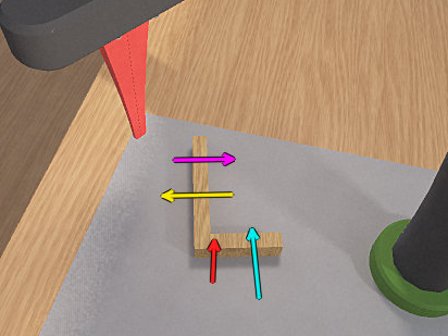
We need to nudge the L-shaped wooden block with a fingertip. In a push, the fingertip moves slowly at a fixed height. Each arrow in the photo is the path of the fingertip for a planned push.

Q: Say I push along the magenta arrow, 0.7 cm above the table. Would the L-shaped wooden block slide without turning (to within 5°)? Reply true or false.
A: false
